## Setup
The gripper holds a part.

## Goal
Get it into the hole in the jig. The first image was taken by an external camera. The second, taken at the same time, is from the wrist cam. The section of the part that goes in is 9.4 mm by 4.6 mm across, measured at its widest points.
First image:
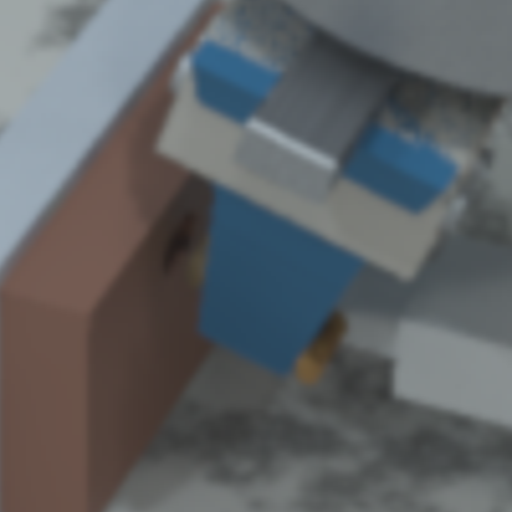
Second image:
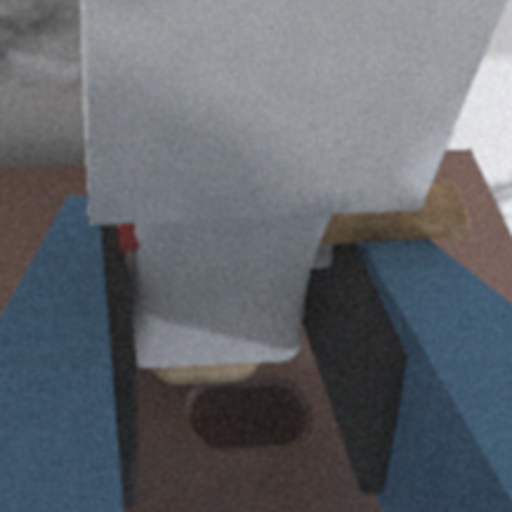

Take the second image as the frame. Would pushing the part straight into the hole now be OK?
Not yet. Shift the part 0.005 m right and 0.003 m closer to the camera. Then push it straight in.
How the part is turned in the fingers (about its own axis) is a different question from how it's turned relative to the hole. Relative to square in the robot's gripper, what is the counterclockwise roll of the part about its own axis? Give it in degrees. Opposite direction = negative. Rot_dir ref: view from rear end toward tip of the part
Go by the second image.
0
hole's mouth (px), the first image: [180, 241]
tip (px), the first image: [200, 257]
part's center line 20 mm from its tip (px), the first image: [353, 296]
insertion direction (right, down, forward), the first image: [-0.90, -0.27, 0.34]
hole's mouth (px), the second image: [248, 413]
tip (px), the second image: [203, 356]
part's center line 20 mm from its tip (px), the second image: [225, 220]
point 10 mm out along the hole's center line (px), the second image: [263, 355]
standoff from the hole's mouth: 0.002 m
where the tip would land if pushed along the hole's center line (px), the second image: [201, 365]
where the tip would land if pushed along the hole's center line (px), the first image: [189, 254]
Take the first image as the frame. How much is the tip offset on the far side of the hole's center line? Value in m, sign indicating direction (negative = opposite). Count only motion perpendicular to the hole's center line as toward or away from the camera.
+0.005
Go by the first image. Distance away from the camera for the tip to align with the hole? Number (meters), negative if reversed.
-0.005
